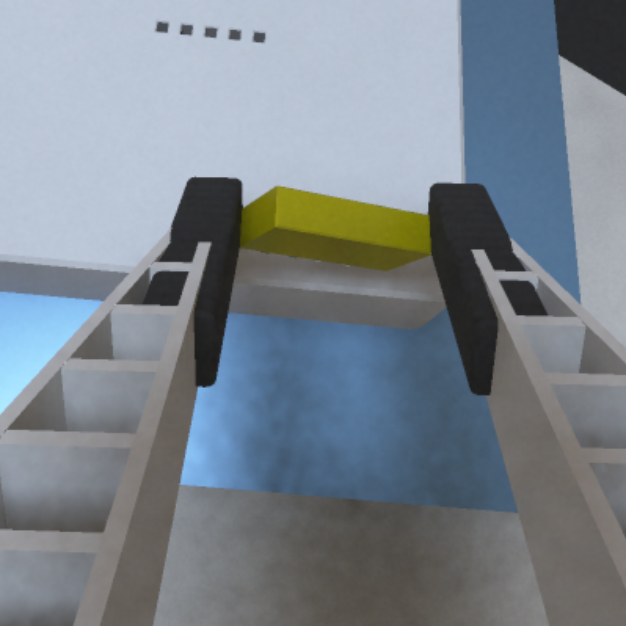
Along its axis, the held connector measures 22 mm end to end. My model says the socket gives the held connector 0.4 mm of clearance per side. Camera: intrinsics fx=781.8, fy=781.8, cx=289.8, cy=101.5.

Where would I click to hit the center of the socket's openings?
(210, 31)
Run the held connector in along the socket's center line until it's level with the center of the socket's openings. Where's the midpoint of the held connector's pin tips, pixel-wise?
(287, 270)
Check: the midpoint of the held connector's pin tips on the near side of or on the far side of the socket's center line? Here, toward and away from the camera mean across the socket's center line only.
Near side
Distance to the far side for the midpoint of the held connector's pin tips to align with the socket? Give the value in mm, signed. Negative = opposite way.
49.3
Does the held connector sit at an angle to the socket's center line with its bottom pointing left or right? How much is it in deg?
Left, 22°
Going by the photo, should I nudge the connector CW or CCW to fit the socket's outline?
Nudge it 3° CW.
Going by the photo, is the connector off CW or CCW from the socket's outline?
It's off 3° CCW.
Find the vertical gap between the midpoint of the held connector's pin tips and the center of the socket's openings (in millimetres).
11.9 mm
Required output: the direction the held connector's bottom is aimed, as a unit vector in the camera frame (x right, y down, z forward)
[-0.44, 0.37, 0.82]
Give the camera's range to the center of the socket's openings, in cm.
16.5 cm
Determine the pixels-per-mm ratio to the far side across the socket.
4.1
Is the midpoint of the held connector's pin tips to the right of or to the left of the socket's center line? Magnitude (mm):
Right, 17.9 mm
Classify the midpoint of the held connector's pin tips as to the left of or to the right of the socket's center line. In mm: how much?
Right, 17.9 mm
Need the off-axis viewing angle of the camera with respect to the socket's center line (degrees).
31°
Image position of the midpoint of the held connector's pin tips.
(292, 252)
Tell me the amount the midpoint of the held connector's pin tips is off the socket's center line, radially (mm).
52.5 mm
